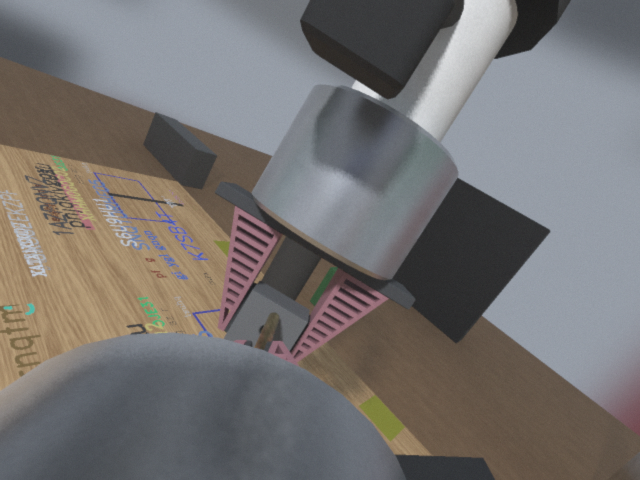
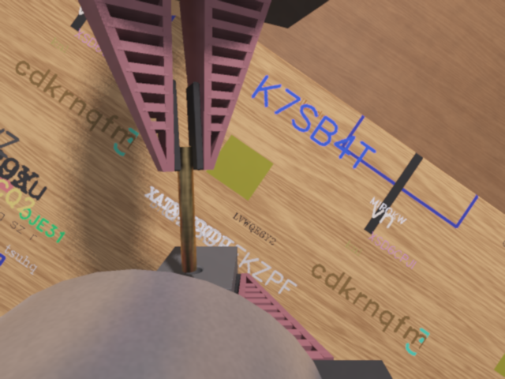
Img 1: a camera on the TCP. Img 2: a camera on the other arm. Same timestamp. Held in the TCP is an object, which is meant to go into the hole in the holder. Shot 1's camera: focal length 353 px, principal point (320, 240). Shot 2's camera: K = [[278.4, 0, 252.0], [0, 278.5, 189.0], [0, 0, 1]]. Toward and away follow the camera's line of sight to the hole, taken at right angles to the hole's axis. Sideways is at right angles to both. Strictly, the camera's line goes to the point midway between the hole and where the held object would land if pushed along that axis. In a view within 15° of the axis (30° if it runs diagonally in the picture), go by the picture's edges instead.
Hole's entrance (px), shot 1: (266, 332)
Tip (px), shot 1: (273, 317)
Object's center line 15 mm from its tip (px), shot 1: (268, 331)
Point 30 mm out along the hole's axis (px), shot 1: (251, 366)
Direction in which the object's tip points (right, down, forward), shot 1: [0.01, -0.14, 0.99]
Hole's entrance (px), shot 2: (193, 269)
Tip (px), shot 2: (189, 269)
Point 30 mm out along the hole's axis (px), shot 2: (190, 187)
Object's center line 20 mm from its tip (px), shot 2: (186, 209)
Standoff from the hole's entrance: 0.0046 m
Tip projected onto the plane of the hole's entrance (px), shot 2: (189, 282)
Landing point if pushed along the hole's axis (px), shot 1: (275, 314)
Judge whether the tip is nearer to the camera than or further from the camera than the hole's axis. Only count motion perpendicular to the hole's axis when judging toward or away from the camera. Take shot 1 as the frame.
Nearer
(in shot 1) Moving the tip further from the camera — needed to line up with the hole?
Yes
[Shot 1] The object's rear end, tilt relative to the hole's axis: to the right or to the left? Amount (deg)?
0°
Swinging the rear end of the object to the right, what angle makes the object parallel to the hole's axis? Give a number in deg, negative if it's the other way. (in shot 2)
0
